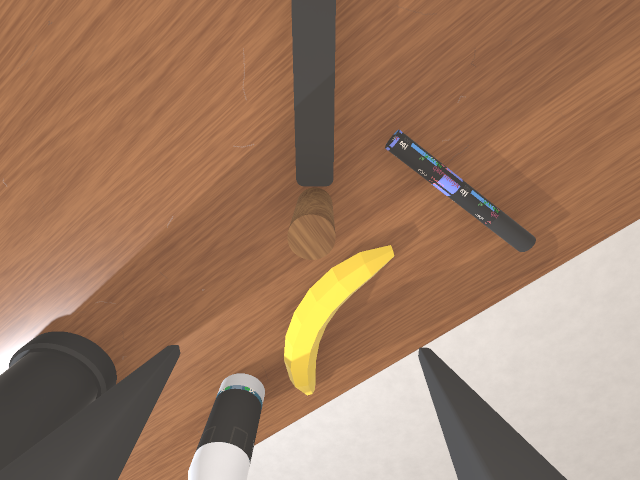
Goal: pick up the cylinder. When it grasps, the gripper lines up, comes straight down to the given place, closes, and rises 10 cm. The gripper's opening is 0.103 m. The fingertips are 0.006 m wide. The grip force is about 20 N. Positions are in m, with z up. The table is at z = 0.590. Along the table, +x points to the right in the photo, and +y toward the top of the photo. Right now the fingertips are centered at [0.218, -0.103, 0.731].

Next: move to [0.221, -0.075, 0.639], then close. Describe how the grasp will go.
It's held firmly, and lifts cleanly.

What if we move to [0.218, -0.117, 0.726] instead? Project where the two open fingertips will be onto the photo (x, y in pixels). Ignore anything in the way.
[188, 365] and [412, 368]

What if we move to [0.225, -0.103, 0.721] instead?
[204, 334] and [428, 336]

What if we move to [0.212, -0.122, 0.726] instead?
[177, 374] and [398, 377]

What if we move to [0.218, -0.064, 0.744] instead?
[148, 282] and [440, 285]

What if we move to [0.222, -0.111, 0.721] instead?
[201, 348] and [421, 350]

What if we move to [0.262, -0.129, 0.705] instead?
[290, 356] and [483, 357]

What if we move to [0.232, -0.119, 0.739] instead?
[211, 391] and [452, 394]
